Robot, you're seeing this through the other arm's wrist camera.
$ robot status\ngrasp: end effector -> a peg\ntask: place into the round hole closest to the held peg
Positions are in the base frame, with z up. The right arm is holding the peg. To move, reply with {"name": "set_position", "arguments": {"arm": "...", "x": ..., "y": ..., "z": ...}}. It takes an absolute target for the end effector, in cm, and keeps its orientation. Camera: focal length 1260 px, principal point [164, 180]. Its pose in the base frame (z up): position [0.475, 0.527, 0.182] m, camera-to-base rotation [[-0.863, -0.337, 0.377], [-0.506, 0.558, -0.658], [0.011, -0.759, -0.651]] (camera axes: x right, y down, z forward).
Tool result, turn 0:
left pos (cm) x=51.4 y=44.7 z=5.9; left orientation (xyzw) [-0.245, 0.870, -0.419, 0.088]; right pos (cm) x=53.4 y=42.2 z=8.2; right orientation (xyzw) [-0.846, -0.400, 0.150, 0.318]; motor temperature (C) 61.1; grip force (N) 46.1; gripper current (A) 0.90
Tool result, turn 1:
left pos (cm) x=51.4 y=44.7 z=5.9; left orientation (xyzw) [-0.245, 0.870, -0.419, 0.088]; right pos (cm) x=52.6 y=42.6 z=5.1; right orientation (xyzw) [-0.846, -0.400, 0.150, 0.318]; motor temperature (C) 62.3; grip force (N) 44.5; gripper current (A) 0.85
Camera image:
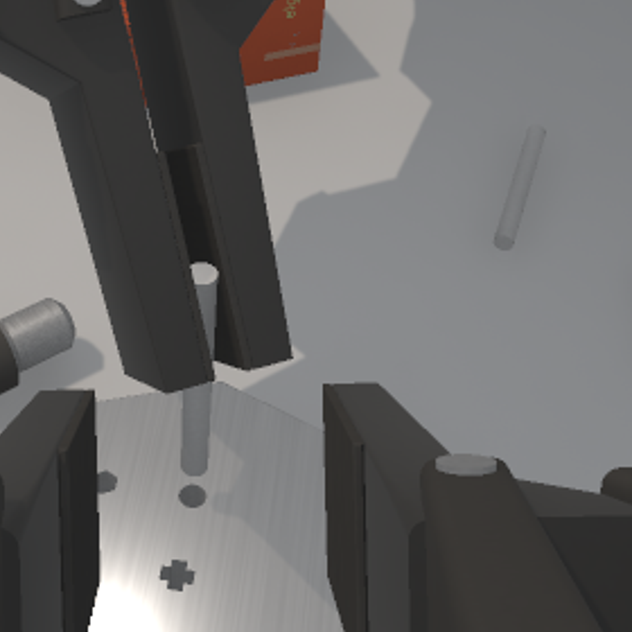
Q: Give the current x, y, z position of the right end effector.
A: x=52.6 y=42.6 z=5.1
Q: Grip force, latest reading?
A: 44.5 N
